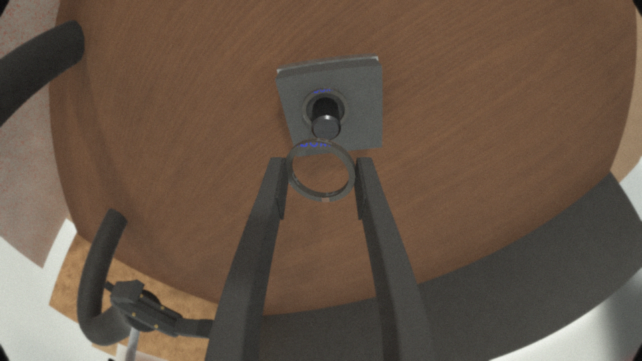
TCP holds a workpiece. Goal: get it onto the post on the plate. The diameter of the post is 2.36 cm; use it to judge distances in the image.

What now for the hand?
Swing the workpiece's rear end 13 deg right and 7 deg away from the camera, pivoting on its leading end. Move the workpiece 4.1 mm right and 5.1 mm away from the camera. Then slide it straight on.
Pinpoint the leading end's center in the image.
(320, 169)
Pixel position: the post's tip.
(326, 129)
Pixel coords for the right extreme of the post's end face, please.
(338, 129)
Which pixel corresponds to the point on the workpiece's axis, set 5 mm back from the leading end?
(318, 174)
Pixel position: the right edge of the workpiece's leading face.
(356, 173)
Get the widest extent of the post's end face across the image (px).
25
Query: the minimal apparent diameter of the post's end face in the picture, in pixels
21
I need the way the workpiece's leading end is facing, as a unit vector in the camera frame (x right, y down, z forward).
[0.23, -0.61, 0.76]
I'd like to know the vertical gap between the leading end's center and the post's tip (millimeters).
51.1
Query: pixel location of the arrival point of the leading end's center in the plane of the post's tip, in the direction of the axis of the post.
(320, 124)
